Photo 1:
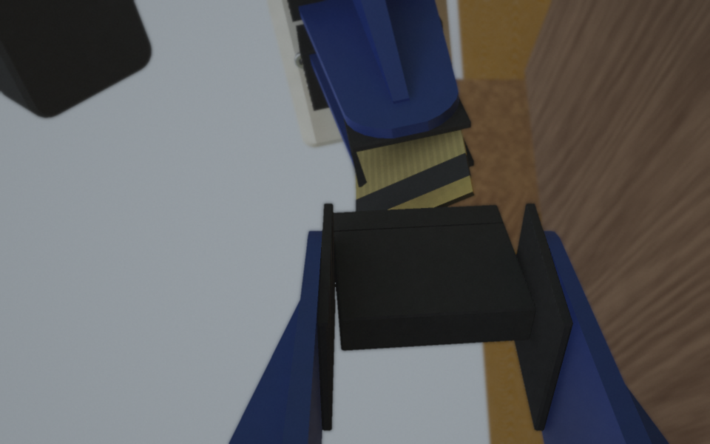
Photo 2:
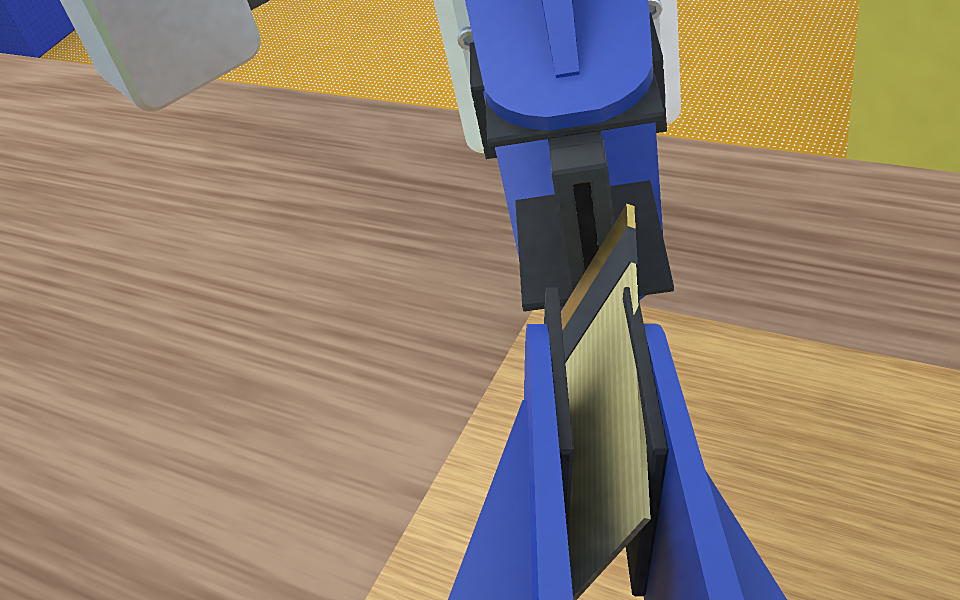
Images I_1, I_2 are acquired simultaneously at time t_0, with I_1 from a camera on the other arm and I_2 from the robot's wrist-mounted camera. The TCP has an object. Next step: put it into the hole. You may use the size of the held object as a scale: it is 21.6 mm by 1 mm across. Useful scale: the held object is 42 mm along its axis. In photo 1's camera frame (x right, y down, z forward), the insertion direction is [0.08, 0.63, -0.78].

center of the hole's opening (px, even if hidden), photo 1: [413, 222]
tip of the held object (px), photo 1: [413, 217]
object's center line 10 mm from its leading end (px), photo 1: [409, 178]
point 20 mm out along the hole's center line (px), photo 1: [398, 155]
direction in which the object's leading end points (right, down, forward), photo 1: [0.01, 0.69, -0.72]
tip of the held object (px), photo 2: [592, 266]
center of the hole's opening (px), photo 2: [591, 258]
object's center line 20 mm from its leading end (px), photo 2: [593, 390]
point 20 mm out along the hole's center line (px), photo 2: [607, 371]
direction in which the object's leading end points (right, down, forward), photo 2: [0.07, -0.71, 0.70]
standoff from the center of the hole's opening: 1 mm
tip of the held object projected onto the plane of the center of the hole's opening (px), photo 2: [591, 260]
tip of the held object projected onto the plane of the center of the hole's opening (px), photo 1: [415, 222]
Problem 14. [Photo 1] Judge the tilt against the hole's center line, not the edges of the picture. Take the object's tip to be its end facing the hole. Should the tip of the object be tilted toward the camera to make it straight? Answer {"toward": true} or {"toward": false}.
{"toward": true}
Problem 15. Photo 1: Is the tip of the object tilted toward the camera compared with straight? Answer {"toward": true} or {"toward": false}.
{"toward": false}
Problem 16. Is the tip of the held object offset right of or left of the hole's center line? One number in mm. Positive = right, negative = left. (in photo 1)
0
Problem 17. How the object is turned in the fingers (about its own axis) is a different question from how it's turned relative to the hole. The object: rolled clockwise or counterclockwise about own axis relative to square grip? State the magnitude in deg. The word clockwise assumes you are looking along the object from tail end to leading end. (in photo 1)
20° clockwise
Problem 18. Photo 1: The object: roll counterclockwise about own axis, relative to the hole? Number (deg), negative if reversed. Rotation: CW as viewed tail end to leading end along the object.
-30
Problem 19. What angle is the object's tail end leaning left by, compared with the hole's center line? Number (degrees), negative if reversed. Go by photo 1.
-5
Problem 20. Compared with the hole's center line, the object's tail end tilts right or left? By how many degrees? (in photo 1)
5° right
